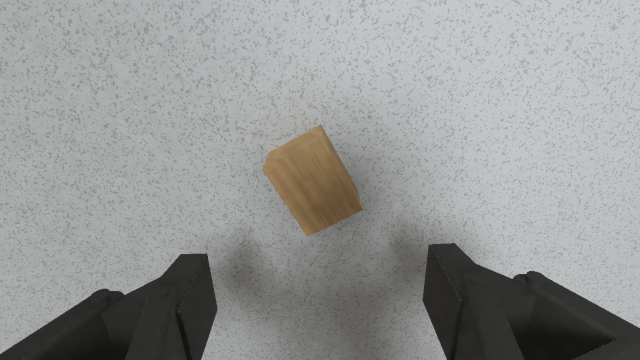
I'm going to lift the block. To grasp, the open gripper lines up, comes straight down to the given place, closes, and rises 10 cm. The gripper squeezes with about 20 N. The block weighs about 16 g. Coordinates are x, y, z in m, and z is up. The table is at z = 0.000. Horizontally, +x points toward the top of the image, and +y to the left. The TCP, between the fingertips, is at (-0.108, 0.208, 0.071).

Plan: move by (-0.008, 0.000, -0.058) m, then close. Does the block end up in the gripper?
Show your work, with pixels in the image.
Open fingertips: (244, 215) and (386, 210)
Their height above the table: 0.012 m
Way in: clear.
The fingers overlap it by 0.010 m from their tips.
Width at the pads: 0.034 m
Once gripped, the pads press on it about 10° from head-on.
Weight: about 16 g
Center of mass: (314, 180), 0.015 m horizontally from the middle of where it's gripped
The pads can hold that.
Answer: Yes

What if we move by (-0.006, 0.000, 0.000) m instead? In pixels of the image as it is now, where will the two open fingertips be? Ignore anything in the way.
(215, 296) and (423, 287)
